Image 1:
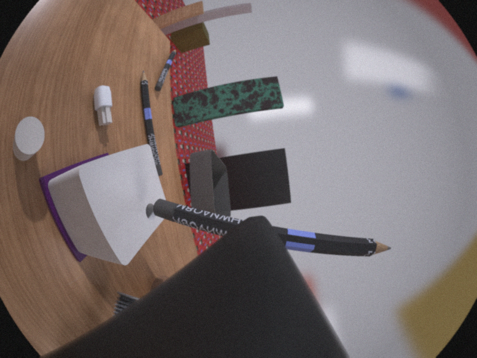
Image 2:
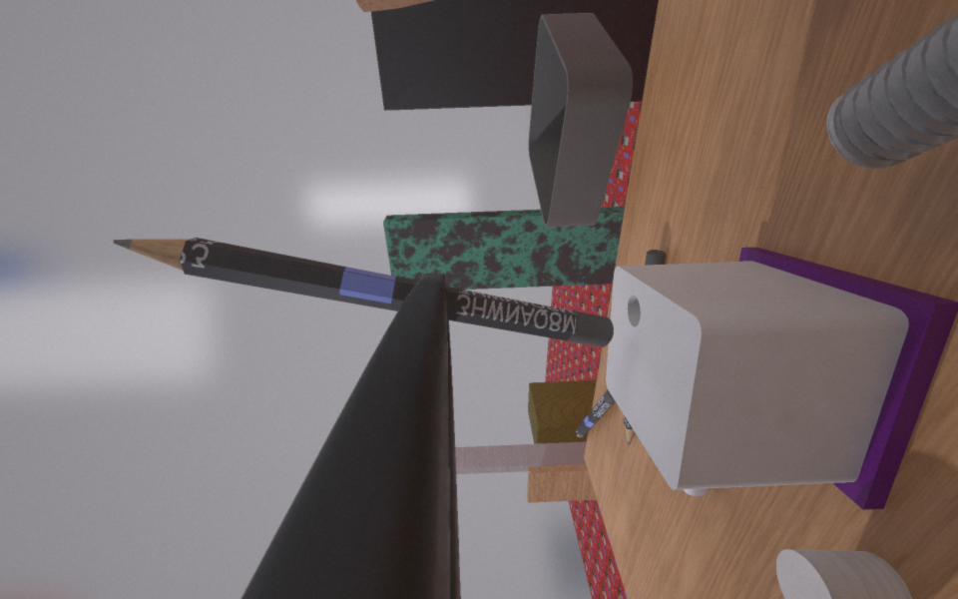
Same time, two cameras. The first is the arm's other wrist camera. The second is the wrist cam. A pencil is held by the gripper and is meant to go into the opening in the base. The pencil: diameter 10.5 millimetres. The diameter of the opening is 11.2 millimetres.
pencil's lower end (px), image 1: (157, 206)
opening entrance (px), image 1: (151, 211)
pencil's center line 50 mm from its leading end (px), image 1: (240, 230)
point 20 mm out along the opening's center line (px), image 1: (176, 210)
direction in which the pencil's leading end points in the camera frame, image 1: [-0.97, -0.18, 0.17]
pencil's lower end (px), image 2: (606, 332)
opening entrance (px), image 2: (633, 311)
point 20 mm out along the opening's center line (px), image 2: (576, 313)
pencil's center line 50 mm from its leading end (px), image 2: (466, 306)
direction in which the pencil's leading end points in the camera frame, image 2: [0.96, 0.18, 0.23]
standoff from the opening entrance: 0.0109 m
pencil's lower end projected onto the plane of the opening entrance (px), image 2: (638, 331)
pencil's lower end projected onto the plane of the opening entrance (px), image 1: (144, 207)
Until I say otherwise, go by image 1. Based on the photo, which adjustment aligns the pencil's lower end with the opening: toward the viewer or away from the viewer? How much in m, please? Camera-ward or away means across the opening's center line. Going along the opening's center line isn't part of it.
away, 0.0070 m
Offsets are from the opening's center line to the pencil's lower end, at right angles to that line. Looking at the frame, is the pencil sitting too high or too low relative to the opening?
Too high
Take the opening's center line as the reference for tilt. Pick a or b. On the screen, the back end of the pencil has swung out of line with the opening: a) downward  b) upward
a
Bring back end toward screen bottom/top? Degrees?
Toward screen top, 18°
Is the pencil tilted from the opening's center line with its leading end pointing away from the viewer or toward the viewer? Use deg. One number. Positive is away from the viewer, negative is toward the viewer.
+1
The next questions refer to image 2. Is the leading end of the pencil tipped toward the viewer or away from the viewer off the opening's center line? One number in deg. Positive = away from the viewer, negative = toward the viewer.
+14
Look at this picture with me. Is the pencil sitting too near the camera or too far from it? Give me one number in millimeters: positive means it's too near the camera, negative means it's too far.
+2.6 mm
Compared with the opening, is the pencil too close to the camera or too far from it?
Too close
